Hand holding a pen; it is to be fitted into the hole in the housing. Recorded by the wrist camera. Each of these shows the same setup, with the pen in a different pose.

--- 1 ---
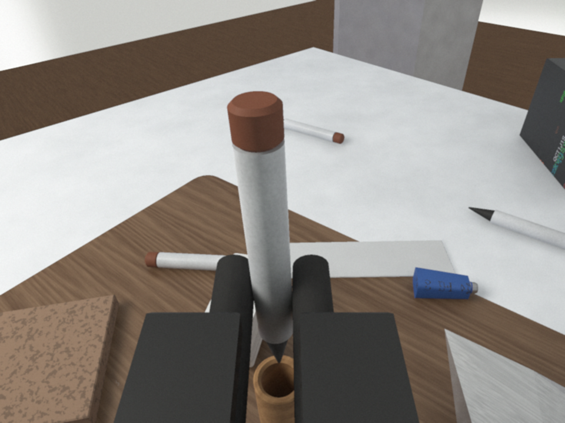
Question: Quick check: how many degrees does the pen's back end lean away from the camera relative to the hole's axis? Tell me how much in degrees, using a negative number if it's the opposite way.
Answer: 0

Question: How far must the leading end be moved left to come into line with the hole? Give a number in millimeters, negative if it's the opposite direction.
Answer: 0.5

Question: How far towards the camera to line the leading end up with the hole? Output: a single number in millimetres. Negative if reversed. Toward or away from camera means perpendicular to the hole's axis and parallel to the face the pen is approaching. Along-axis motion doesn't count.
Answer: 3.5
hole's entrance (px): (279, 377)
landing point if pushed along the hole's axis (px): (279, 367)
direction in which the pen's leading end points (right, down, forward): [0.04, 0.79, 0.61]

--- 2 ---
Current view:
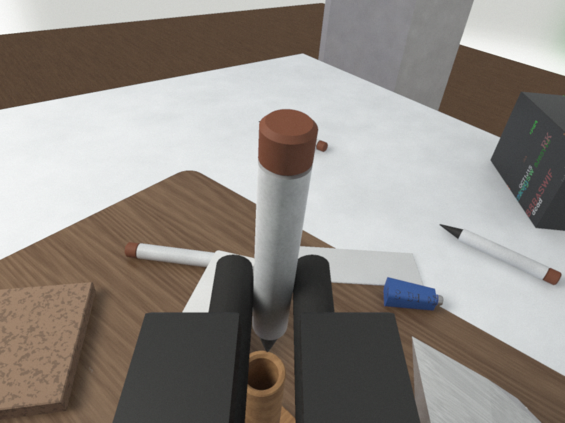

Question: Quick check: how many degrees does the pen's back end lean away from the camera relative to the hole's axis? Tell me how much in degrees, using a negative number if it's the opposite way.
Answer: -7

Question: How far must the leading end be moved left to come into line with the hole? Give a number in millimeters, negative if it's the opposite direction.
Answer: 1.3

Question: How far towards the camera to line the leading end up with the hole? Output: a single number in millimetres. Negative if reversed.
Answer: 2.2
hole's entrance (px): (261, 372)
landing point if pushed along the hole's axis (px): (266, 366)
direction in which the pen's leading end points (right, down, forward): [-0.07, 0.71, 0.71]

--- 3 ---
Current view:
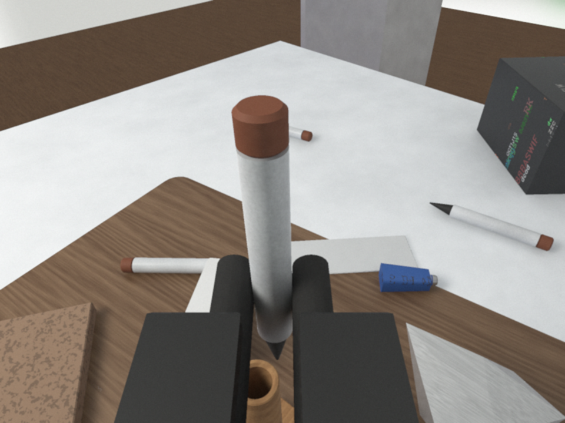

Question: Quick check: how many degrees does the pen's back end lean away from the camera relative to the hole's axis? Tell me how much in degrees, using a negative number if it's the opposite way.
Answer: 0

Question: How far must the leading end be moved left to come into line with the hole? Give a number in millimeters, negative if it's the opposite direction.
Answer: 7.9

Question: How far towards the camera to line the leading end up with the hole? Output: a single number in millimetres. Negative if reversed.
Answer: -1.4
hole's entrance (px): (255, 381)
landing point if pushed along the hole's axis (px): (278, 381)
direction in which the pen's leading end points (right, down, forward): [0.03, 0.77, 0.64]

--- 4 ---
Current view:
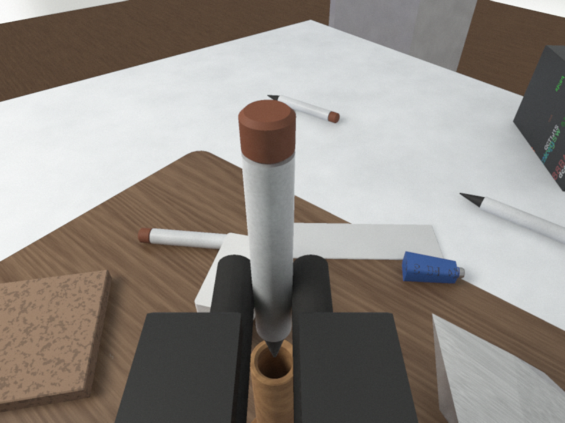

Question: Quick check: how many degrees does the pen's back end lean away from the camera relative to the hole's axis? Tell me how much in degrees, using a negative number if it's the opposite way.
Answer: 0

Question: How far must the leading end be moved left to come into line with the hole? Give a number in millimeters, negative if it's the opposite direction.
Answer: 0.0

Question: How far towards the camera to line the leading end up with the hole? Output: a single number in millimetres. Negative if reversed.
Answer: 0.0
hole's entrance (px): (274, 360)
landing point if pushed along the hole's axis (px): (274, 360)
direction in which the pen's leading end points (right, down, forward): [0.00, 0.75, 0.67]

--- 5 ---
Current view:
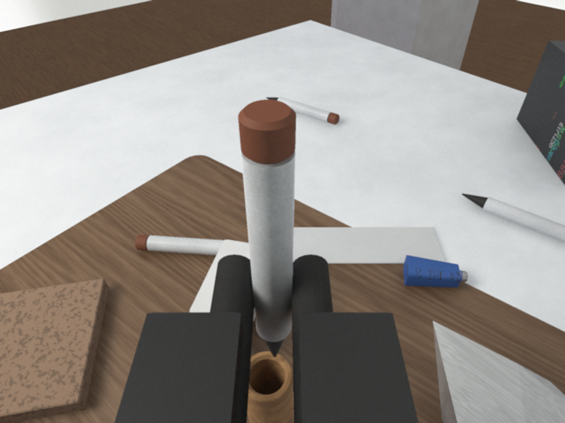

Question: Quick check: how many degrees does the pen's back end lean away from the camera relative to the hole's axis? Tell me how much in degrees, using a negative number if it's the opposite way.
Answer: 0

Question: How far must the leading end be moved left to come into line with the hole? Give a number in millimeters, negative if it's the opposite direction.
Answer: 3.1

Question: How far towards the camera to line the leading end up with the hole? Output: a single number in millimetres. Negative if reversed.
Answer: 4.9
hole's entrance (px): (266, 374)
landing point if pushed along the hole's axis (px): (275, 359)
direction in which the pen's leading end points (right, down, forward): [0.00, 0.75, 0.67]

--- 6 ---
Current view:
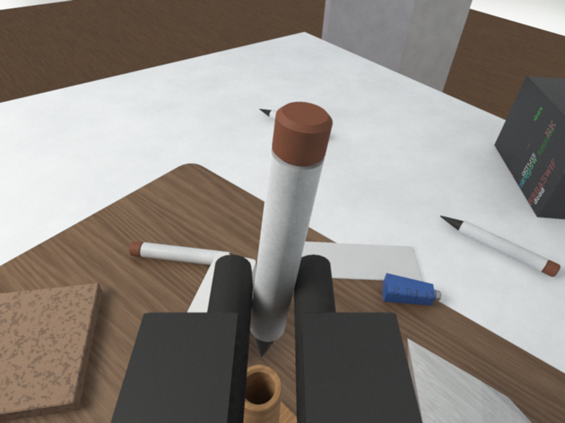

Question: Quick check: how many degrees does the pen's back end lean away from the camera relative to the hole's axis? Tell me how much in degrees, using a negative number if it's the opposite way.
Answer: 0

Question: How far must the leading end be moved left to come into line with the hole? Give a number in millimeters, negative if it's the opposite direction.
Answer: 0.9

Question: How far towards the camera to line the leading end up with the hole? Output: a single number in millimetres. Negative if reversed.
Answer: 1.2
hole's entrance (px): (258, 386)
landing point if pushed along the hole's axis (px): (261, 383)
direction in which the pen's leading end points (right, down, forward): [-0.13, 0.74, 0.66]

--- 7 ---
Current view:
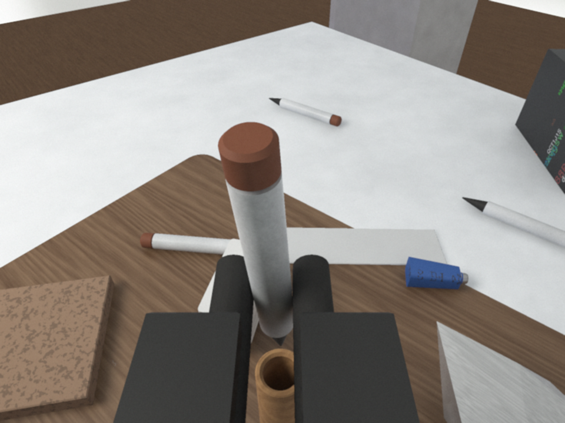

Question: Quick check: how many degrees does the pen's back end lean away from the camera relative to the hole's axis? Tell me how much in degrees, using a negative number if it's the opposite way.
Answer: -7

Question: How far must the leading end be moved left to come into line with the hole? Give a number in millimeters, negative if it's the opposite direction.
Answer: 0.2

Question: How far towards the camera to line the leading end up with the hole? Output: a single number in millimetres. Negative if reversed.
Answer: 7.0
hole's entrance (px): (280, 371)
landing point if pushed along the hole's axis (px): (280, 351)
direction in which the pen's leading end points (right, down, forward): [0.06, 0.65, 0.75]

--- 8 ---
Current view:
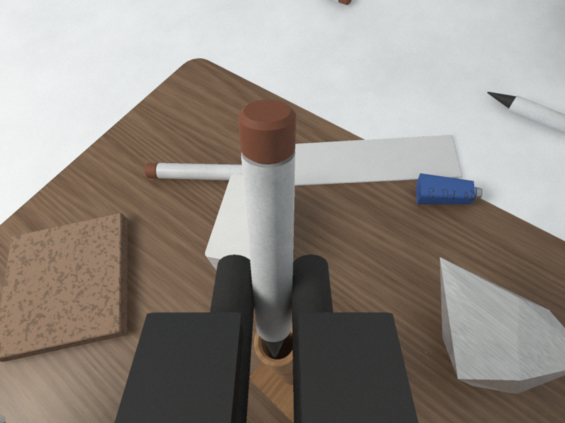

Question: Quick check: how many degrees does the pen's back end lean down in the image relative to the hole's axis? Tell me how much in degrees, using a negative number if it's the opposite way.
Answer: -20

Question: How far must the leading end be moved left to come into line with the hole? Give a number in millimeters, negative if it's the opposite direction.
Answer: 0.1

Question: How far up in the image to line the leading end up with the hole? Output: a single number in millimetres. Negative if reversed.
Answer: 5.8
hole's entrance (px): (277, 341)
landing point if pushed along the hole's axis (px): (277, 359)
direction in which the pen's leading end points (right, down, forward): [0.00, 0.75, 0.67]
